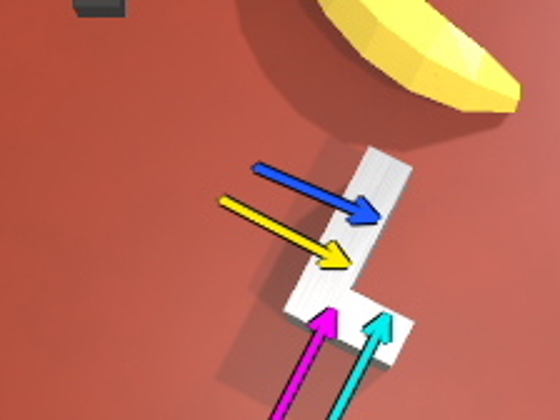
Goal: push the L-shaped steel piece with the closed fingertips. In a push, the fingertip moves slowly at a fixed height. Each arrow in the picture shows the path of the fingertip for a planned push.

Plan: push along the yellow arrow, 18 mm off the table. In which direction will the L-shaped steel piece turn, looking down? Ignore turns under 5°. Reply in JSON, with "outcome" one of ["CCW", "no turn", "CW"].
{"outcome": "no turn"}
